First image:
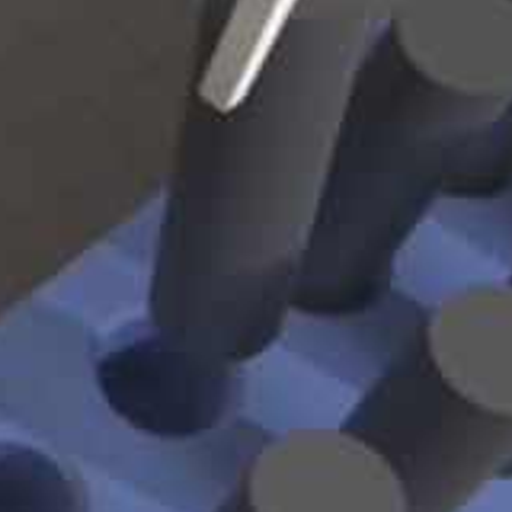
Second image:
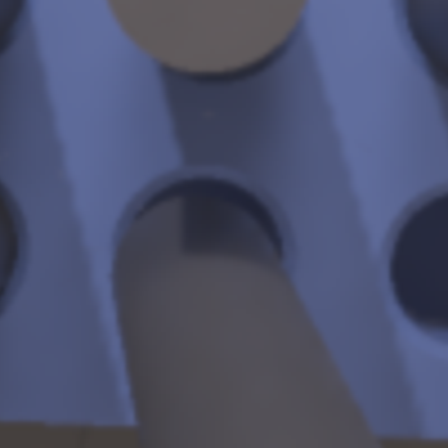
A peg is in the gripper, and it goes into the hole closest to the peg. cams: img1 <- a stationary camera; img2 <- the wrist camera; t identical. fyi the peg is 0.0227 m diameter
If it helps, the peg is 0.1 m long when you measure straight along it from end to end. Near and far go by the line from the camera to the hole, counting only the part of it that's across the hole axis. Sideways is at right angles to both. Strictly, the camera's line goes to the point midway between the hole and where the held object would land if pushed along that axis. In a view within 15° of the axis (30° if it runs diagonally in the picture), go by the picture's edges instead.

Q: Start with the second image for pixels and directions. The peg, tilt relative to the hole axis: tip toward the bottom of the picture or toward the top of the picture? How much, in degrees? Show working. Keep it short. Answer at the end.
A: Tip at (194, 276)
50 mm back along its center line: (238, 403)
If it were straight, that would be at (181, 339)
The difference has a component of 66.8 px toward the bottom of the picture
At about 9.12 px/mm, that's 66.8 / 9.12 = 7.3 mm
Its tail end leans asin(7.3 / 50) = 8° that way, so its tip points toward the top of the picture
Answer: Up, 8 deg
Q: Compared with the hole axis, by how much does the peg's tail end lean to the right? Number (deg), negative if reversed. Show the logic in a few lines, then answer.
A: Tip at (194, 276)
50 mm back along its center line: (238, 403)
If it were straight, that would be at (181, 339)
The difference has a component of 55.8 px to the right
At about 9.27 px/mm, that's 55.8 / 9.27 = 6.0 mm
Its tail end leans asin(6.0 / 50) = 7° that way, so its tip points to the left
Answer: 7
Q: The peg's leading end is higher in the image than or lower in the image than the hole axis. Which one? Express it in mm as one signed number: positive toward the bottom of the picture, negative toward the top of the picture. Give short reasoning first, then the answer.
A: Tip at (194, 276), hole at (203, 258)
Gap along the axis ≈ 24.8 mm
Pushed straight in, it lands at (198, 254)
Its miss has a component of 3.9 px toward the top of the picture
Scale that way ≈ 6.62 px/mm
Offset = 3.9 / 6.62 = 0.6 mm
Answer: -0.6
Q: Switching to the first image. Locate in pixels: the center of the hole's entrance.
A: (167, 370)
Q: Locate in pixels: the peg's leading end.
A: (215, 305)
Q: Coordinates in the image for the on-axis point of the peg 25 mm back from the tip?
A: (233, 230)
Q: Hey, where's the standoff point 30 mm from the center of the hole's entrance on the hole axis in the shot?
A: (220, 291)
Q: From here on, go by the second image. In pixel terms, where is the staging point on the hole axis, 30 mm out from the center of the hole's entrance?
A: (198, 286)
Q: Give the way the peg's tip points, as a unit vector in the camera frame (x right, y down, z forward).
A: [-0.19, -0.30, 0.94]
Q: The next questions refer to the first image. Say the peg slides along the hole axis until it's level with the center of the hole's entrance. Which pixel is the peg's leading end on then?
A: (172, 370)
